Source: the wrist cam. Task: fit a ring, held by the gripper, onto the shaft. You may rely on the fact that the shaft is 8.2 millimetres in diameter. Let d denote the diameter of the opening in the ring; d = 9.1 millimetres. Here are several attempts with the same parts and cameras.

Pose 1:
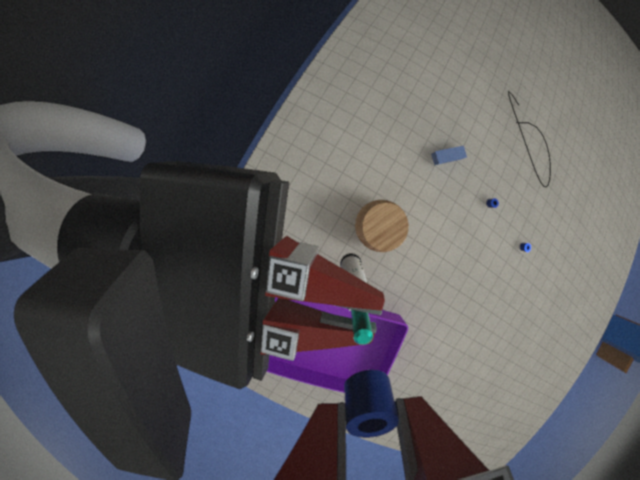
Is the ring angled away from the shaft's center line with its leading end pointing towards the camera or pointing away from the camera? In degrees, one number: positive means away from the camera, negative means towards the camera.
-5
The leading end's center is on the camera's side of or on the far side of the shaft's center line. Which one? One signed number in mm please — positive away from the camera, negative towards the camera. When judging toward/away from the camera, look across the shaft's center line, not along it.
1.1
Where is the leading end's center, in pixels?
(367, 384)
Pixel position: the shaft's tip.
(363, 339)

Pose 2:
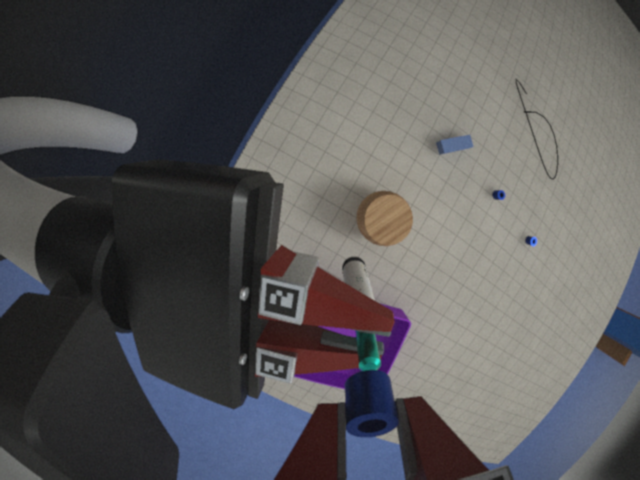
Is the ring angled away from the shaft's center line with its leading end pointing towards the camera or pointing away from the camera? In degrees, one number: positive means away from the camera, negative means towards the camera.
-3
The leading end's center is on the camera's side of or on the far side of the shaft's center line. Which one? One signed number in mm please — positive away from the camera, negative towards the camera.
-0.4
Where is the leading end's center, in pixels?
(367, 383)
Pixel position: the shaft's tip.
(370, 367)

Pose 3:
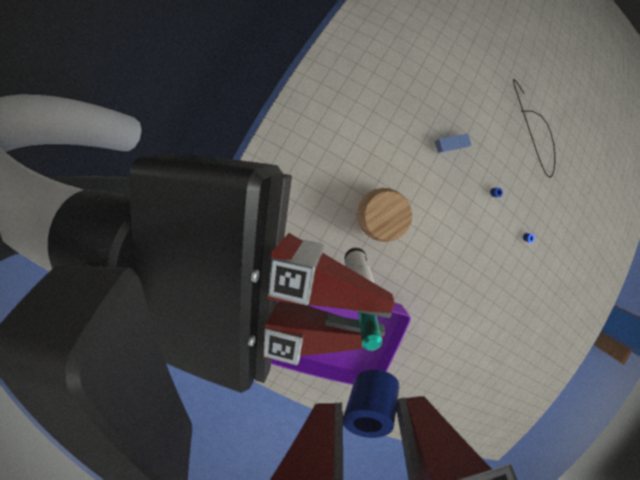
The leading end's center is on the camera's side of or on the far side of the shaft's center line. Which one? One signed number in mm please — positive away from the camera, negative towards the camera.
2.2
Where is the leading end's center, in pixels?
(376, 384)
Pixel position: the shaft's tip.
(372, 345)
